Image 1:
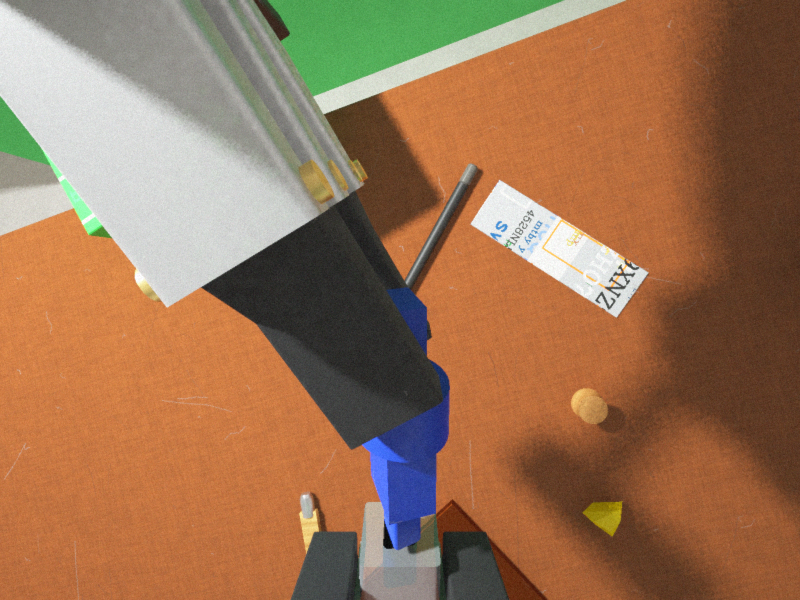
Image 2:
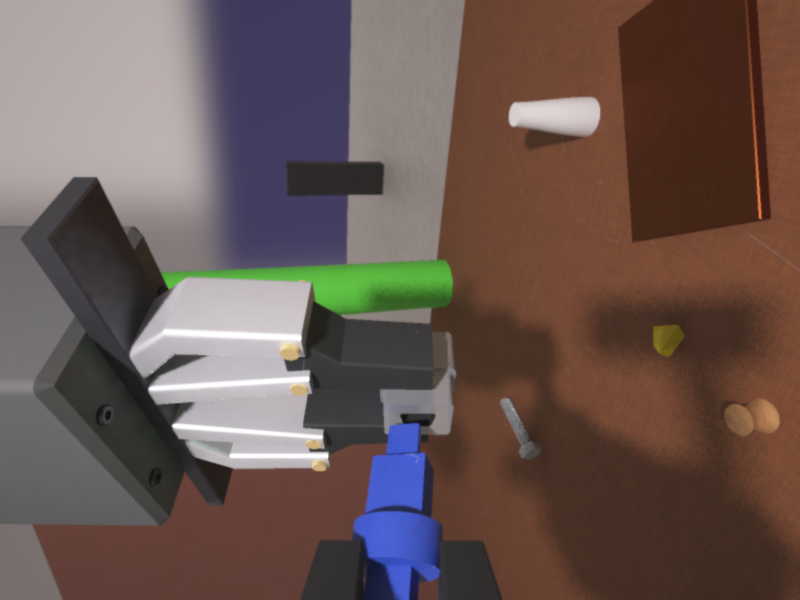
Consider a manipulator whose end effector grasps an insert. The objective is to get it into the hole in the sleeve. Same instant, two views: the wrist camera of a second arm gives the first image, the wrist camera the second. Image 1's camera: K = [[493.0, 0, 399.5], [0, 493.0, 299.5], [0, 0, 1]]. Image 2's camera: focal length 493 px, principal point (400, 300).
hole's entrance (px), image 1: (400, 531)
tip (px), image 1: (402, 531)
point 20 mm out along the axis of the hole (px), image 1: (400, 447)
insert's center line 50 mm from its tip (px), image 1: (397, 302)
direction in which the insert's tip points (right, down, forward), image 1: [0.02, 0.93, 0.36]
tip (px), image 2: (407, 429)
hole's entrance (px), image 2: (417, 419)
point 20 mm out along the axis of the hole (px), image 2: (419, 491)
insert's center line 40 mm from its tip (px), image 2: (391, 593)
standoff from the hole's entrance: 2.6 mm
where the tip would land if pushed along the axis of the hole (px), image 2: (407, 421)
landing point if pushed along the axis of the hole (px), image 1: (402, 541)
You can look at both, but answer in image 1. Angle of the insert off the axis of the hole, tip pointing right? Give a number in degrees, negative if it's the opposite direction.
1
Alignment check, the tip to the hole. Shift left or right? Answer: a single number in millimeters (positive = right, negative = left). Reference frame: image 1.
-0.6
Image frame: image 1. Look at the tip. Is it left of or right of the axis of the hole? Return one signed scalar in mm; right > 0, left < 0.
0.6
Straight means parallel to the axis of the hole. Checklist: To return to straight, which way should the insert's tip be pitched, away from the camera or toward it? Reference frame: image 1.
The tip should be pitched 5° toward the camera.
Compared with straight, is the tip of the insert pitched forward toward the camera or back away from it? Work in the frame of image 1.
The tip is pitched back away from the camera.
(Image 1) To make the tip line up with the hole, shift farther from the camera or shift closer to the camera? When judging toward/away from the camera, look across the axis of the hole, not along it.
farther
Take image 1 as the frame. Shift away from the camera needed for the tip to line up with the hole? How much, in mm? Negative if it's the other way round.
3.0
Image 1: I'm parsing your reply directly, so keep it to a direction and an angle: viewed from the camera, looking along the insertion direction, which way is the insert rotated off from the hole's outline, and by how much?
counterclockwise 17°
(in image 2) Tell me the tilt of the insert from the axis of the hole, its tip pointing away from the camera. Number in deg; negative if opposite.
1
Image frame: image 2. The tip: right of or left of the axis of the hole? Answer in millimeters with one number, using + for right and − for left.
-3.0
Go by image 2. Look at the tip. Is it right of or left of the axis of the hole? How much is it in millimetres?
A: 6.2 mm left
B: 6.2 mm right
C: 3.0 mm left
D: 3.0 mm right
C
